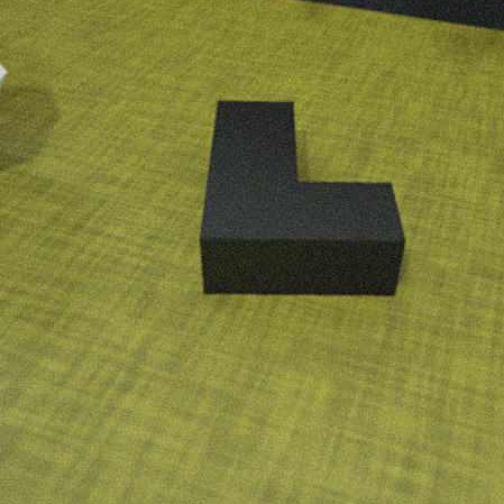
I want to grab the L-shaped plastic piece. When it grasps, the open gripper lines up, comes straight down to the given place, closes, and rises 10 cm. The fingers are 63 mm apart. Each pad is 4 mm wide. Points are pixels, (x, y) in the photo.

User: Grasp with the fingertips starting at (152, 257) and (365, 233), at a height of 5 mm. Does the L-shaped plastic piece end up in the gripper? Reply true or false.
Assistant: false
